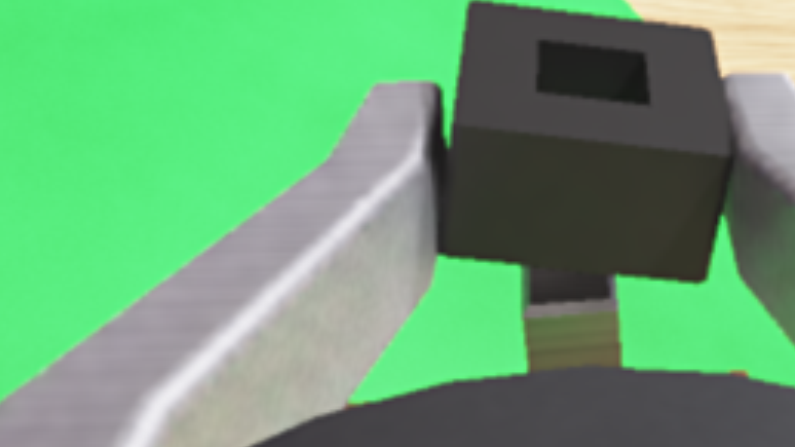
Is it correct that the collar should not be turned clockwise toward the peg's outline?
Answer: Yes

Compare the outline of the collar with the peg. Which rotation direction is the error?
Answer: Clockwise

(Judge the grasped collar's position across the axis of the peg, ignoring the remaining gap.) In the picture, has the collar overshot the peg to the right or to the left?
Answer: It has overshot to the right.

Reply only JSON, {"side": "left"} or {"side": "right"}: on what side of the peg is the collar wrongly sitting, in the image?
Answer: {"side": "right"}

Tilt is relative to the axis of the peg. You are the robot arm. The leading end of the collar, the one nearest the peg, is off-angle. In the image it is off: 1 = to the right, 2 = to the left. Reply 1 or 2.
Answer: 2

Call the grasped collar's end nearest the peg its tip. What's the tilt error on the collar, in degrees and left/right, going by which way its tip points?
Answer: 12° left

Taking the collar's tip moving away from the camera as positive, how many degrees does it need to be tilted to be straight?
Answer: 6°

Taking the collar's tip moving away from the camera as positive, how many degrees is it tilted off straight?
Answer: -6°
